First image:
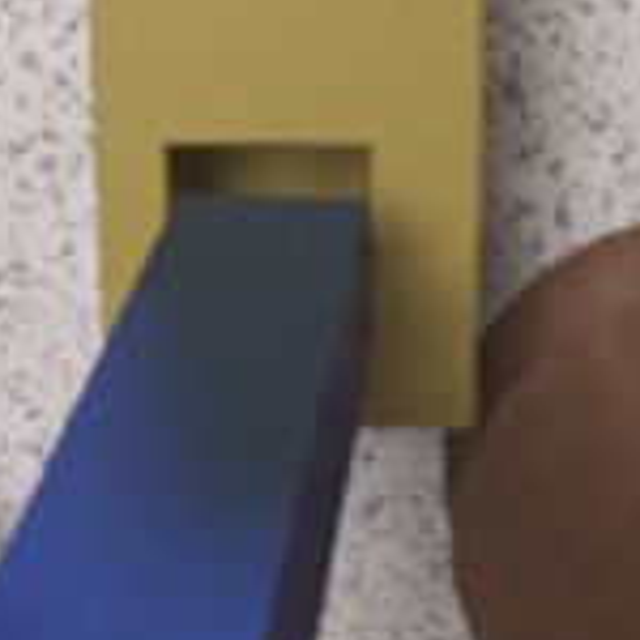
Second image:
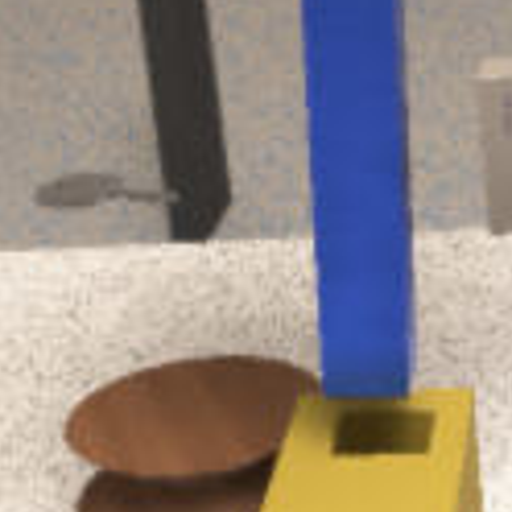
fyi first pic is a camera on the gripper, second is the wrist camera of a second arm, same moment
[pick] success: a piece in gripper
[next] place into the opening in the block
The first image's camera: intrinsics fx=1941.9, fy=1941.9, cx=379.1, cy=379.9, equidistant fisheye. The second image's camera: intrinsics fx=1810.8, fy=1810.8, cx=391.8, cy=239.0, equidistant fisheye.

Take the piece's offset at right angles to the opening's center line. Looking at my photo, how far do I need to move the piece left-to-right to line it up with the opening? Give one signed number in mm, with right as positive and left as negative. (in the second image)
+1.4 mm
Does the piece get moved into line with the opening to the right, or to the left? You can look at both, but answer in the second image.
right
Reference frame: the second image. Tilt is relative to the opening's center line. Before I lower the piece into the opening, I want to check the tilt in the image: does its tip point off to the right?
No
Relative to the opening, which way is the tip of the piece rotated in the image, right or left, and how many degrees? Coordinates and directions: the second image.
Left, 4 degrees
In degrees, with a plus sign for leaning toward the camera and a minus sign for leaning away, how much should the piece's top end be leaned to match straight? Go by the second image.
+3°
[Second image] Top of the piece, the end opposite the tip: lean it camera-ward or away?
Camera-ward
